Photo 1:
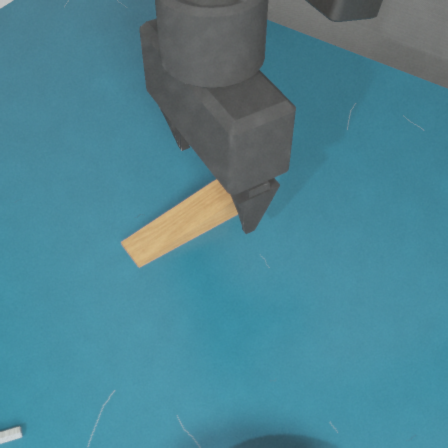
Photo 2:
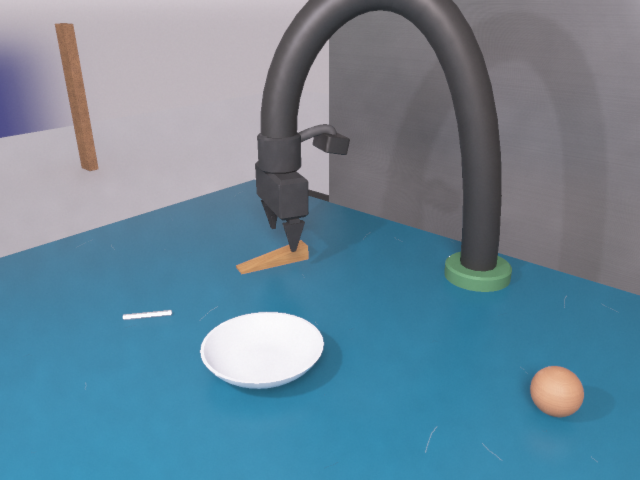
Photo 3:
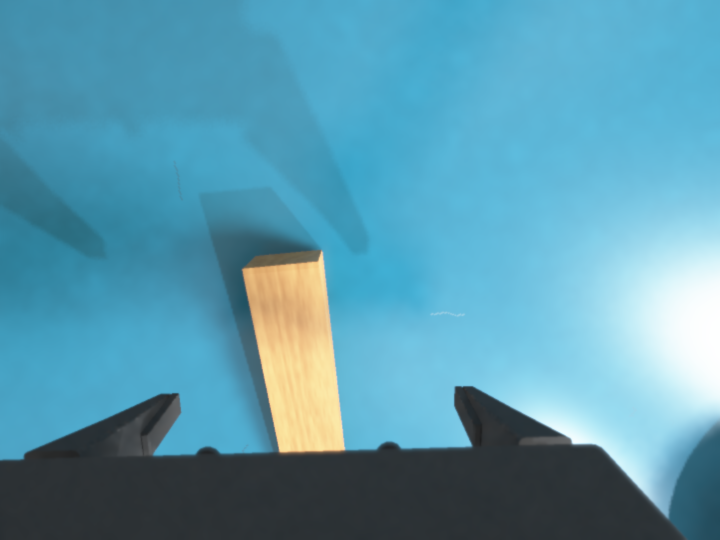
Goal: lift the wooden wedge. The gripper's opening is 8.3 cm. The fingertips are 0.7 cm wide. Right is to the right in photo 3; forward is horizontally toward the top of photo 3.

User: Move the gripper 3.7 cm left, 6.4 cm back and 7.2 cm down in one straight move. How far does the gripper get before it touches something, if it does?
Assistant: About 5.7 cm
